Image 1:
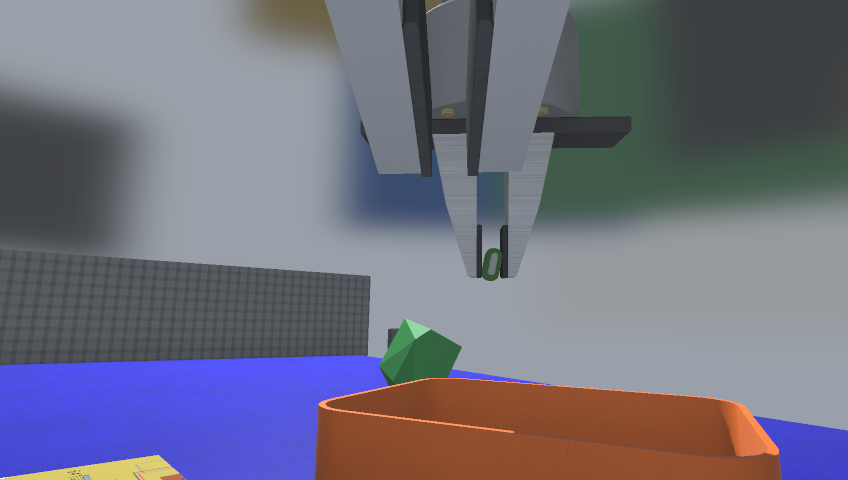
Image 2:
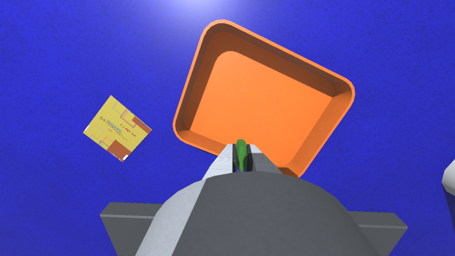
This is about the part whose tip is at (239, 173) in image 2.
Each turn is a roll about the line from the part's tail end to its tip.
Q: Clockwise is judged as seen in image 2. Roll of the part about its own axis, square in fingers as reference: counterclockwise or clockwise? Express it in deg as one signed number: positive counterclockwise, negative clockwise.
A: 11.0

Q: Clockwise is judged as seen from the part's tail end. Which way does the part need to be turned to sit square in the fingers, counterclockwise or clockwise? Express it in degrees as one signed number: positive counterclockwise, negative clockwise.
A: -11.0
